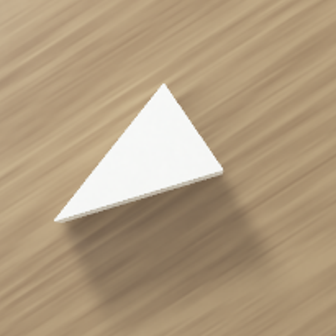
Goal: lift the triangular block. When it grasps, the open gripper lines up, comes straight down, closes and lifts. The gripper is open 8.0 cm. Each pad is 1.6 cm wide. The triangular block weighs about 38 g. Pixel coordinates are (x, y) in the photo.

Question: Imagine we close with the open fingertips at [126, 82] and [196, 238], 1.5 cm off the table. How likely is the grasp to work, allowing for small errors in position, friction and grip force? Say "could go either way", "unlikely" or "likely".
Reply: likely
